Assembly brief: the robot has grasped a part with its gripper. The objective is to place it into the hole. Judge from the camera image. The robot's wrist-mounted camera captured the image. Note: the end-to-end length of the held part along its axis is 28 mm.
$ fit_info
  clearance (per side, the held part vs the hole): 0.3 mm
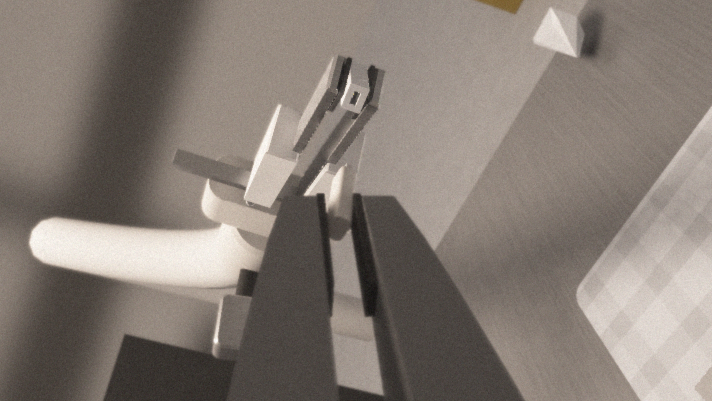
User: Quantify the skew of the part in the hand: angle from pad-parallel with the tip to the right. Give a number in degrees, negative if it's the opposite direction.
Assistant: 9
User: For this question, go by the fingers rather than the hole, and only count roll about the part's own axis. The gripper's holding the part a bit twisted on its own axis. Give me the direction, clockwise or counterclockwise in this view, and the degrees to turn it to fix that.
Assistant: Counterclockwise, 26°
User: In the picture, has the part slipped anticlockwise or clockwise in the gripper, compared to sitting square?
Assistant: clockwise
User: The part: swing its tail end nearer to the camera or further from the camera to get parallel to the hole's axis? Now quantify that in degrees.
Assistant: Further, 2°
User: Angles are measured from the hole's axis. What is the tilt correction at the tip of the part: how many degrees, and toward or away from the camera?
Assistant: 2° toward the camera
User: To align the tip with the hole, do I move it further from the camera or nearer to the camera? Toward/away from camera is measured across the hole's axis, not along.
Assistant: Further
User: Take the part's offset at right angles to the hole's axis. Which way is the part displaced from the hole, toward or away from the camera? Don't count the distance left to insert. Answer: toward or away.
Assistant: toward
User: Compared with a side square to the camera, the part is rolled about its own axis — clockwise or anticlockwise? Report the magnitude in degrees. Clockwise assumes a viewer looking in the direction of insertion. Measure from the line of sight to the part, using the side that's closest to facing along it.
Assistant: Clockwise, 22°
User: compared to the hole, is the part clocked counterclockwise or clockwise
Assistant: clockwise
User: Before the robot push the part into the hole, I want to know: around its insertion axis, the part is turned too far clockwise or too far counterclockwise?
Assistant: Too far clockwise
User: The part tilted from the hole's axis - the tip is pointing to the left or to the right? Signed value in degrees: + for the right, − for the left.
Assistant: 4
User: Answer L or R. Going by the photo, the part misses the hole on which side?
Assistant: L
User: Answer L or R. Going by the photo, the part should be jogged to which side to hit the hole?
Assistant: R
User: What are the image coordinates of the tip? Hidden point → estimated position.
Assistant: (345, 168)
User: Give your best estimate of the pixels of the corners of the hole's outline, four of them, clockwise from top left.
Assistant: (354, 91), (360, 93), (355, 105), (349, 103)
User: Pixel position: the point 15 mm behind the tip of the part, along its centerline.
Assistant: (341, 197)
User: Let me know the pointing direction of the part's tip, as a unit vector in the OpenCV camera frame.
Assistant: [0.16, -0.51, 0.84]
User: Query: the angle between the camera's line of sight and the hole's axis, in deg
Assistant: 24°
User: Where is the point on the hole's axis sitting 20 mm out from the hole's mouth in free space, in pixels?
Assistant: (356, 123)
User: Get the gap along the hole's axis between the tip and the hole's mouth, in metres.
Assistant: 0.0582 m
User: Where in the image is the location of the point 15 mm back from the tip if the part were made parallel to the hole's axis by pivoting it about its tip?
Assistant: (346, 199)
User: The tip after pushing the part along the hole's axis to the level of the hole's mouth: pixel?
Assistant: (343, 83)
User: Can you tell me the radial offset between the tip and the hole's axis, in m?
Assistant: 0.0070 m
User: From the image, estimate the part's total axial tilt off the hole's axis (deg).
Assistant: 5°
